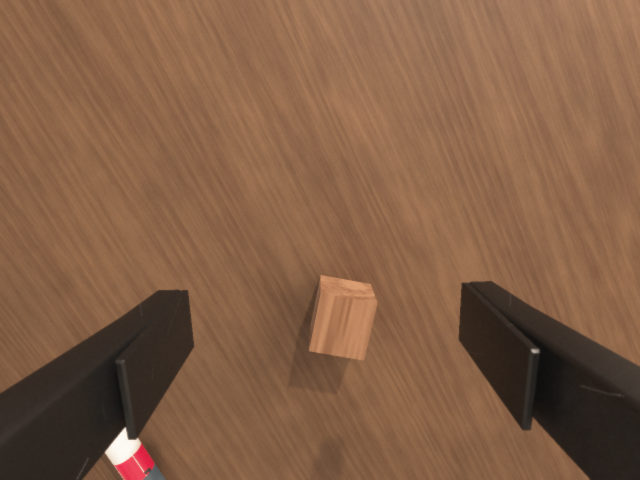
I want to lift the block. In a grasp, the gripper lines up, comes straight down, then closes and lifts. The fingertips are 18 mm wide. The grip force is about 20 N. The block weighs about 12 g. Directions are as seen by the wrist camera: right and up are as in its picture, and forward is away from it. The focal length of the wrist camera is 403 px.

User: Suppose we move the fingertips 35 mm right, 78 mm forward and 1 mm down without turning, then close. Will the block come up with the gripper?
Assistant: No.
